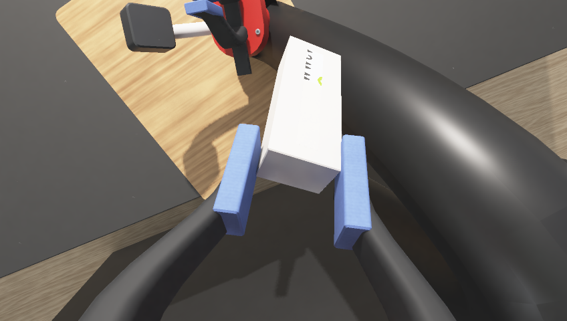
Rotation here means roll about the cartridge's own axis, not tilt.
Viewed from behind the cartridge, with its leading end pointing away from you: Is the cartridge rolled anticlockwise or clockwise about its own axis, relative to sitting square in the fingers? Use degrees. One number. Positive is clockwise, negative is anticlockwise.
17

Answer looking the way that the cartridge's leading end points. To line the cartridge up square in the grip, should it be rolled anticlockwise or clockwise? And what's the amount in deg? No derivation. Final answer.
17 degrees anticlockwise

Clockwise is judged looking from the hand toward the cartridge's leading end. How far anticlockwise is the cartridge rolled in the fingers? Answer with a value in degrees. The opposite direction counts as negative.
-17
